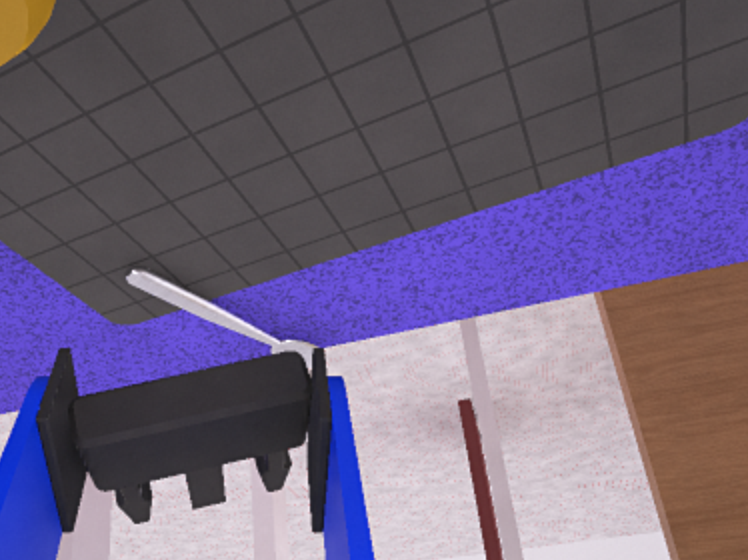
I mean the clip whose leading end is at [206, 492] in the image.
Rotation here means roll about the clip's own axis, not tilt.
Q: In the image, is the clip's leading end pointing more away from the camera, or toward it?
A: away

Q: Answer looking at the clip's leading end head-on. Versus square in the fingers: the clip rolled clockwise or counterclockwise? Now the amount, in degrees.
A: 14° clockwise

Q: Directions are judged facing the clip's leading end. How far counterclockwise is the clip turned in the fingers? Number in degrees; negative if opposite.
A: -14
